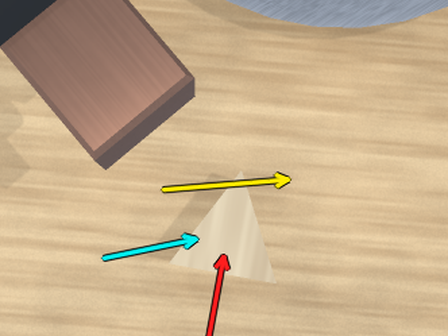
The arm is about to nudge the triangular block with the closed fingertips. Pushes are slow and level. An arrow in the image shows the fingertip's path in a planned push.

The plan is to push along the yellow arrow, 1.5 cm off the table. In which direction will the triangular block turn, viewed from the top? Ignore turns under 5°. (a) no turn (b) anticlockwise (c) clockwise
c
